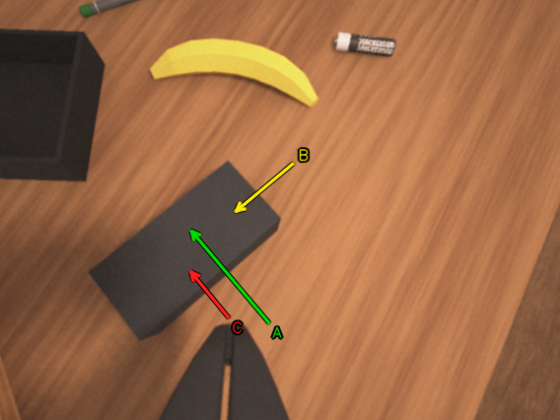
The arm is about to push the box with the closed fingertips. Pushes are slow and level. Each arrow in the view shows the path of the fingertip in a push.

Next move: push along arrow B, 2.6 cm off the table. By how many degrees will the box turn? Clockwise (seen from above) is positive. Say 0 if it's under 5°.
0
